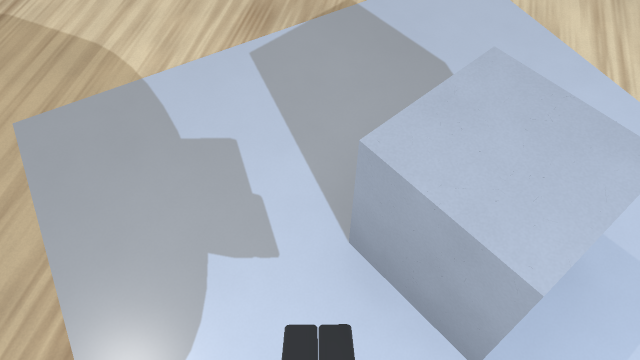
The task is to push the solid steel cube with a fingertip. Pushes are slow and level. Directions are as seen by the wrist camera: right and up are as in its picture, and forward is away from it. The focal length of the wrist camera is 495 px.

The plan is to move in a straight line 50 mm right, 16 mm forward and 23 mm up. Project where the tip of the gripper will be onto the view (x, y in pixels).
(487, 249)

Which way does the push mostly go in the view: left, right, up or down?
right

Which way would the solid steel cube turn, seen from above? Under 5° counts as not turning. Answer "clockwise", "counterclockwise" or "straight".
counterclockwise

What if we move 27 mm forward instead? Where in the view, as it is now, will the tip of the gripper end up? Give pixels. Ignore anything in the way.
(318, 317)
